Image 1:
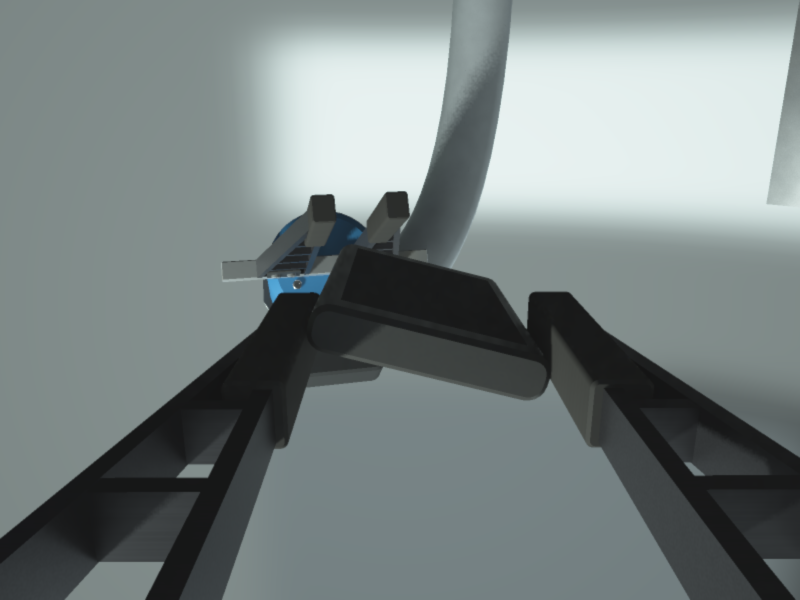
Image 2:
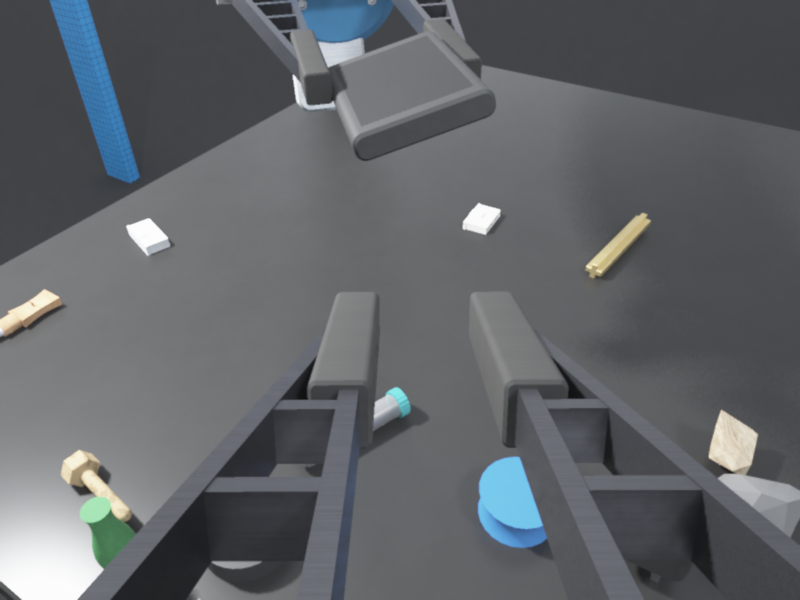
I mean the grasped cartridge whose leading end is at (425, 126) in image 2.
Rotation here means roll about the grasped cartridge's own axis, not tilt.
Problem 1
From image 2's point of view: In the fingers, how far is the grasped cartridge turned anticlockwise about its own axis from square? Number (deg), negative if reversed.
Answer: 14
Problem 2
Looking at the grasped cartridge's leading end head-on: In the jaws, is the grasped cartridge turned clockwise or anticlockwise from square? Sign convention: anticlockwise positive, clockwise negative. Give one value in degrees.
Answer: 14
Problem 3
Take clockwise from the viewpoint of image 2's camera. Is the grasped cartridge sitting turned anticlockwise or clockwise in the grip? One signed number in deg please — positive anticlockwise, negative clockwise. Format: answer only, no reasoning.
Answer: 14
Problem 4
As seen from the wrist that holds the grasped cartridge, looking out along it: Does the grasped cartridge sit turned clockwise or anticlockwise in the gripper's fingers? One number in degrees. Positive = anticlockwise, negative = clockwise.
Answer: -14
